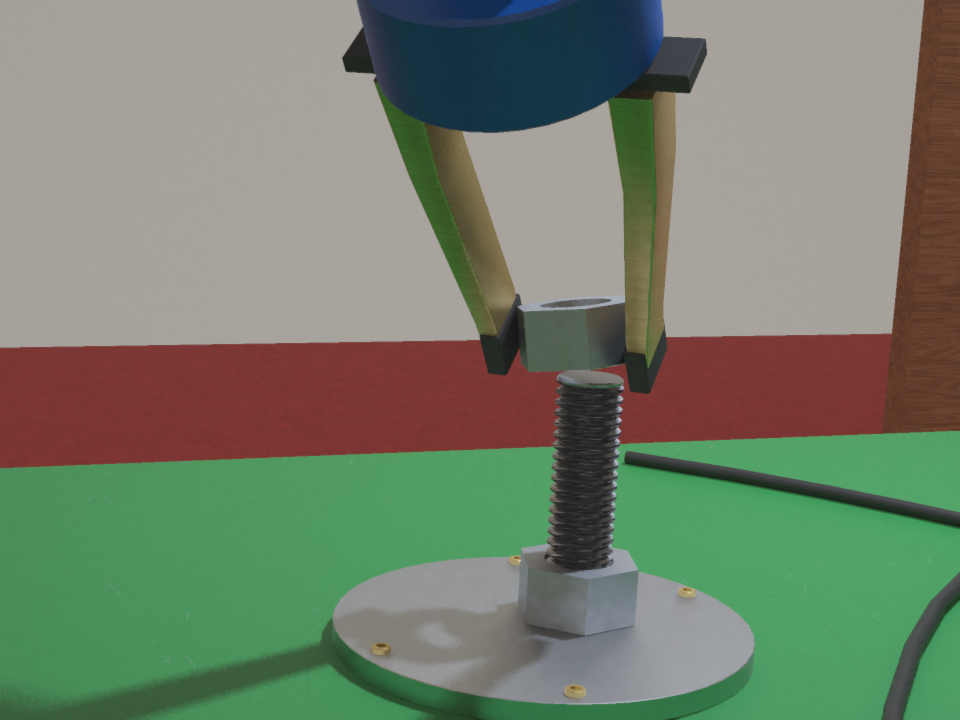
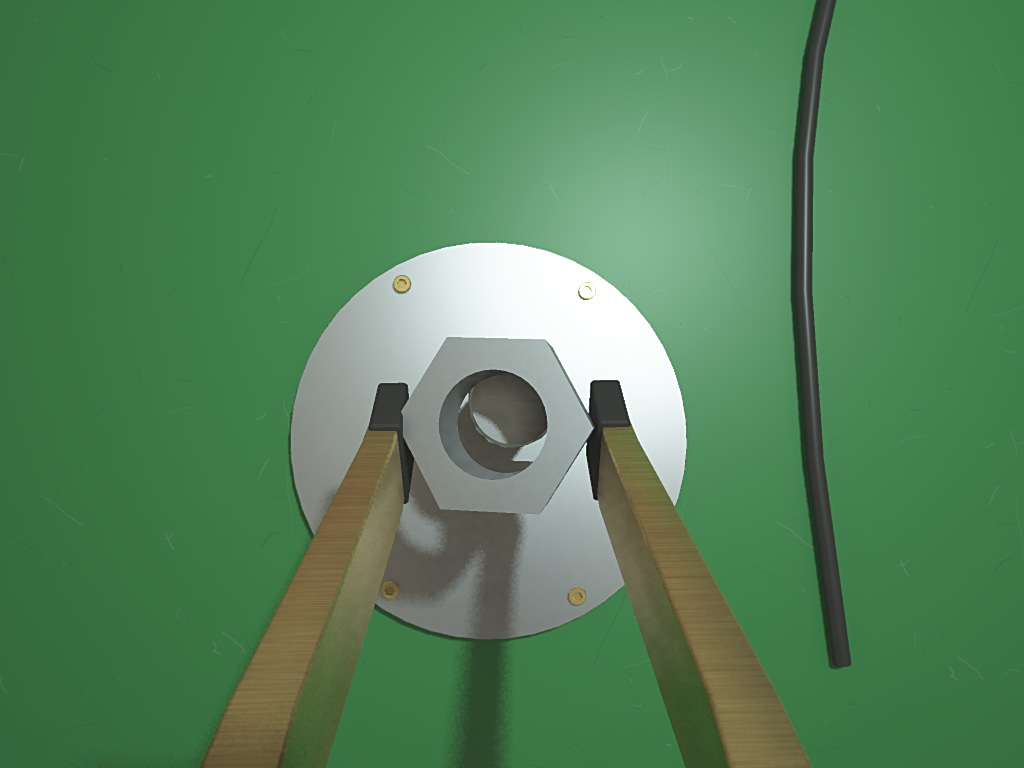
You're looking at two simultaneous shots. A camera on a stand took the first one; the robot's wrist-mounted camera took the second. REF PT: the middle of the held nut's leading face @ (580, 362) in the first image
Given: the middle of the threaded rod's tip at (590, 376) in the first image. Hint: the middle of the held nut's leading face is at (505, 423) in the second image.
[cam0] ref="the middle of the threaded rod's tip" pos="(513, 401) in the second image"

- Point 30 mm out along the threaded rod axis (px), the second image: (516, 400)
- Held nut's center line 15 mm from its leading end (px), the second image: (496, 424)
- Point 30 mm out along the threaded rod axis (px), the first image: (596, 290)
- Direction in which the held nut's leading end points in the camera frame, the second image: [0.14, 0.04, 0.99]
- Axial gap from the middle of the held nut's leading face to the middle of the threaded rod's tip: 5.6 mm

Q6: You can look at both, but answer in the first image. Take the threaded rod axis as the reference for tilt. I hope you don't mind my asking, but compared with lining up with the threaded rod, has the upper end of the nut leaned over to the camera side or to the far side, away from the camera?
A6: Far side
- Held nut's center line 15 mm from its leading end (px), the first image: (576, 318)

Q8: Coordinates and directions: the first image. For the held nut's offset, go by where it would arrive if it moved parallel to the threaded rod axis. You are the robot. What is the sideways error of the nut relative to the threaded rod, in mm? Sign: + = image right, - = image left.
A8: -3.7 mm
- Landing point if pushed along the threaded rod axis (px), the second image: (505, 423)
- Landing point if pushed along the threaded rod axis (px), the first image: (579, 378)

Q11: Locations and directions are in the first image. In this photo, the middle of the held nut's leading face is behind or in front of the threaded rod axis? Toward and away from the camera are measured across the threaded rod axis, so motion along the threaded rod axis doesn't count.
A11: In front

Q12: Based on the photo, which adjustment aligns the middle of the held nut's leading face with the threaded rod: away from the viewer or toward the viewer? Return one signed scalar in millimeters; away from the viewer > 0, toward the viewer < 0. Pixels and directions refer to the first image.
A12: 4.5

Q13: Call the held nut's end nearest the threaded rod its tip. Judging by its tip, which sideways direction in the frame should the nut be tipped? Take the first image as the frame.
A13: Left

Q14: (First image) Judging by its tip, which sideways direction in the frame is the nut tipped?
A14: Right
